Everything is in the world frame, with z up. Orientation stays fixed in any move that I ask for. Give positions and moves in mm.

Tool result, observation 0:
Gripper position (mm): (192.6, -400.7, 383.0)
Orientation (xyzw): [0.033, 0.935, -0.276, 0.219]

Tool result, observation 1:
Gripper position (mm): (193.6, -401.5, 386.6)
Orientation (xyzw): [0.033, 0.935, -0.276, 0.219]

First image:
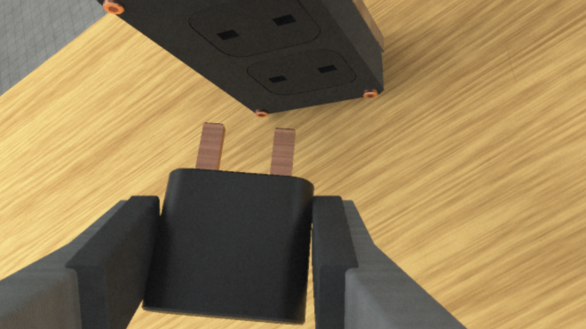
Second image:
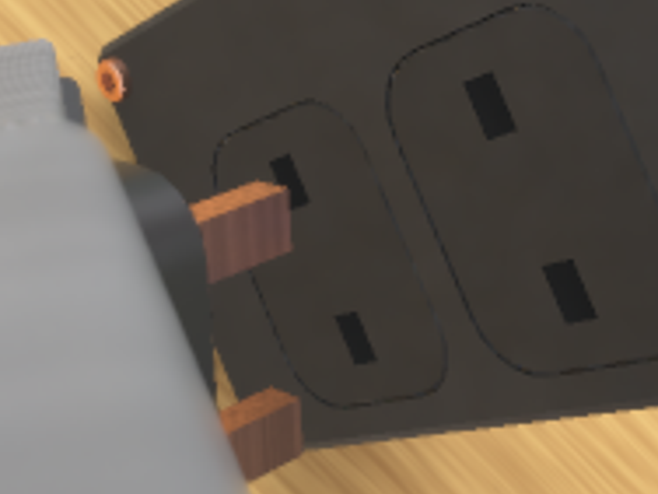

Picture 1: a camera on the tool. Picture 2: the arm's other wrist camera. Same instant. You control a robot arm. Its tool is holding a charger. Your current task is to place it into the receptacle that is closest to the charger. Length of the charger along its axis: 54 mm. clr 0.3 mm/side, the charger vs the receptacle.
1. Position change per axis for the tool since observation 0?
(1.0, -0.8, 3.6)

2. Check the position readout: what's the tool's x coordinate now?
193.6 mm

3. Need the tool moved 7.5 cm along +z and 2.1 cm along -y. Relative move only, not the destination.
(0.0, -21.0, 75.0)
